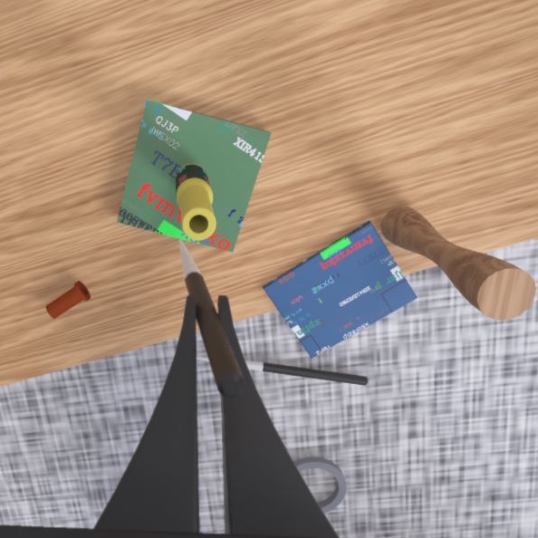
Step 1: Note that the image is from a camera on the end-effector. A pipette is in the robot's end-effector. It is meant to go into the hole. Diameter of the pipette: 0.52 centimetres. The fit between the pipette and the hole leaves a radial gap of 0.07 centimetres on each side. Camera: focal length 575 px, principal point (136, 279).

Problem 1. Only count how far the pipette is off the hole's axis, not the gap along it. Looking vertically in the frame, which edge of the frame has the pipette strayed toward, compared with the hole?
The bottom edge
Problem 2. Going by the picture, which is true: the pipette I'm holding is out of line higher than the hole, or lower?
lower
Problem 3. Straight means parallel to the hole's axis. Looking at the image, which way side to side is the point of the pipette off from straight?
Left
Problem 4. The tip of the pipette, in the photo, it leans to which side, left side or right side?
left
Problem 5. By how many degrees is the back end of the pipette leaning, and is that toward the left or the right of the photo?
5°, toward the right.
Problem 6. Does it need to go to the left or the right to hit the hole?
right
